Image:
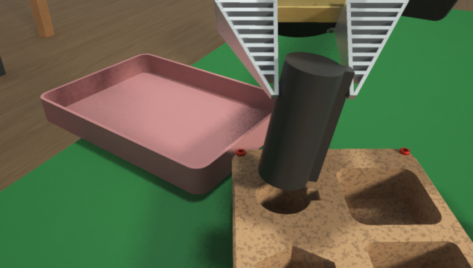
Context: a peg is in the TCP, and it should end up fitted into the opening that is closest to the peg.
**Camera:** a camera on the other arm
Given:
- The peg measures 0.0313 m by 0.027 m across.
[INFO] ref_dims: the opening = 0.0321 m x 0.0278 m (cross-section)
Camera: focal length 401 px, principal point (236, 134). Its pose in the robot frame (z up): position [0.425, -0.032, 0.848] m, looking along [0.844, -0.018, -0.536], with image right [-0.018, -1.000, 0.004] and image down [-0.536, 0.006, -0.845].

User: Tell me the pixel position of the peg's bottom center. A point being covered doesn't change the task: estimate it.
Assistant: (282, 173)
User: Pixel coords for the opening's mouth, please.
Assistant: (283, 194)
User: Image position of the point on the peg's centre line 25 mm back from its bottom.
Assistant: (294, 133)
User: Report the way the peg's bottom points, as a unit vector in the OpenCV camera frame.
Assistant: [-0.17, 0.84, 0.52]
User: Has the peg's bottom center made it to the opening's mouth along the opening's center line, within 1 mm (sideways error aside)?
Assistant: no
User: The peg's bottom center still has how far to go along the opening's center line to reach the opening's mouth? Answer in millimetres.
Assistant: 9 mm
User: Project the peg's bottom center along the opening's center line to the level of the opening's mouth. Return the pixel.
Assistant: (281, 187)
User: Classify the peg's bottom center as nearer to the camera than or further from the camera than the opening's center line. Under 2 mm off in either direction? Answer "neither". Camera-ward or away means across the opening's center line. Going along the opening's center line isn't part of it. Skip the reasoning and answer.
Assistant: further
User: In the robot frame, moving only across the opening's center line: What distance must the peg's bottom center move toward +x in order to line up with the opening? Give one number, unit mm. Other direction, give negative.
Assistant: -6
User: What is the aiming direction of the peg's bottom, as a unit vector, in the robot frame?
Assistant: [-0.01, 0.16, -0.99]
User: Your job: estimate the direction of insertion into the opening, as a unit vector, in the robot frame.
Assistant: [0.00, 0.00, -1.00]
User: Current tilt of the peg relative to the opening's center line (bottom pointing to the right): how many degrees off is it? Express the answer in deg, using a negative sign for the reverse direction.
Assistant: -9
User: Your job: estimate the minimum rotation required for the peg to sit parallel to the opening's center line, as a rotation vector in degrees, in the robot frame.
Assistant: [-9, 0, 0]
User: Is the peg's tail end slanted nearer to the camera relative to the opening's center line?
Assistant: no
